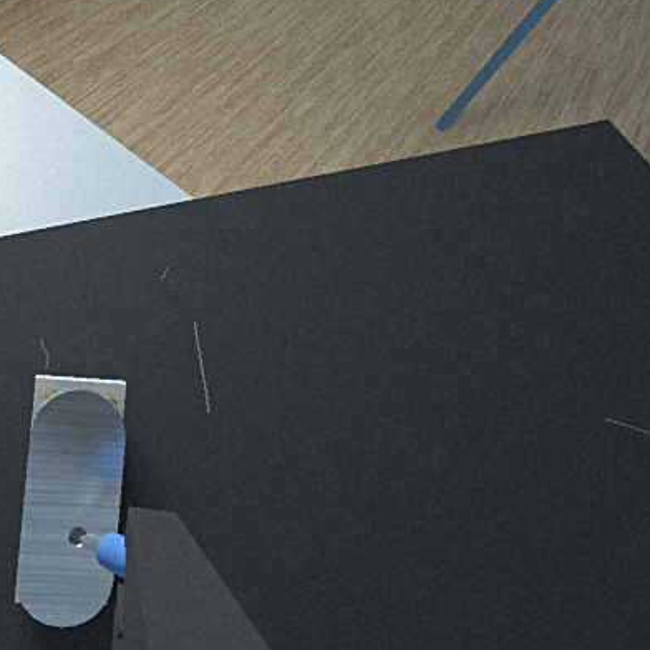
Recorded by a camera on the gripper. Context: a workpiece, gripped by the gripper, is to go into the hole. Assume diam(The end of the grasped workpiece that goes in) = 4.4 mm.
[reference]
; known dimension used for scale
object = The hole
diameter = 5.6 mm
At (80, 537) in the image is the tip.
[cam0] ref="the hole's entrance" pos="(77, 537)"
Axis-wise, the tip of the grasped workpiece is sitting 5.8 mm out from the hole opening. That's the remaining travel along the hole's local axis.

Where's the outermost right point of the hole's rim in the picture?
(86, 536)
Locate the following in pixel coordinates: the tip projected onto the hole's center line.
(78, 545)
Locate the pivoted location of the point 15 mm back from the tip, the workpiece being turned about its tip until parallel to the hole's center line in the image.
(81, 561)
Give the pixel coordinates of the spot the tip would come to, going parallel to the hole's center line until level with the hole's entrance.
(79, 529)
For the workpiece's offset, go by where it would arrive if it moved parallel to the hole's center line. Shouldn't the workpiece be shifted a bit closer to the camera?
No
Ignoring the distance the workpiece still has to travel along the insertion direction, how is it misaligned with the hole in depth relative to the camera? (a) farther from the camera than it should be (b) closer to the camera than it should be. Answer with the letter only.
b
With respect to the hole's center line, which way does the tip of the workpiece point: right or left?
left
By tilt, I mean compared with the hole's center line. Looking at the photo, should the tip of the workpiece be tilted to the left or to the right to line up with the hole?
To the right.
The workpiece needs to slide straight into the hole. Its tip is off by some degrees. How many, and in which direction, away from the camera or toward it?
12 degrees, away from the camera.
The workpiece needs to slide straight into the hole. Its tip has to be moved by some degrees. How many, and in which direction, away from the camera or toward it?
12 degrees, toward the camera.
